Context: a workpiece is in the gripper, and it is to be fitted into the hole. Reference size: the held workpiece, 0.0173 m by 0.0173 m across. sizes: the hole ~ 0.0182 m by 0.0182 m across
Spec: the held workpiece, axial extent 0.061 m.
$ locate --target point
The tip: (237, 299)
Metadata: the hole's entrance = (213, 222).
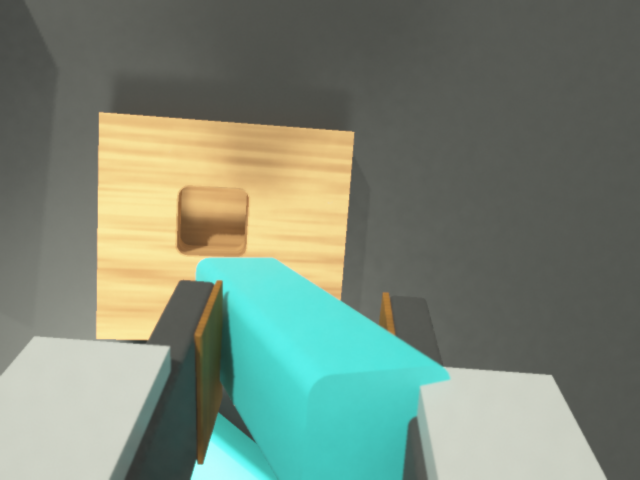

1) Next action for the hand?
Swing the workpiece's back end 13° to the left, pivoting on its tip. Move the workpiece 5.1 mm to the left and 9.5 mm toward the top of the picture. Then guide it straight in.

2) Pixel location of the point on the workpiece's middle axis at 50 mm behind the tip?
(338, 404)

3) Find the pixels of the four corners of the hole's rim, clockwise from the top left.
(178, 185), (249, 190), (246, 257), (176, 255)

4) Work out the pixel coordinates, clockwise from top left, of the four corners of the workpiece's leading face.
(196, 257), (281, 257), (276, 338), (192, 343)

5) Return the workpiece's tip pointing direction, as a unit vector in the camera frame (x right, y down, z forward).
[-0.37, -0.17, 0.91]

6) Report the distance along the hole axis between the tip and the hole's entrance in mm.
Hard to tell from nearly end-on: probably 30 to 47 mm. A look from the side would help.

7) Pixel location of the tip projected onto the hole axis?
(210, 253)

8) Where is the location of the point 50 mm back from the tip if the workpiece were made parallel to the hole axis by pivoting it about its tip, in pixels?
(249, 413)

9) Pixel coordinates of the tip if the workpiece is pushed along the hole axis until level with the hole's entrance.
(233, 257)
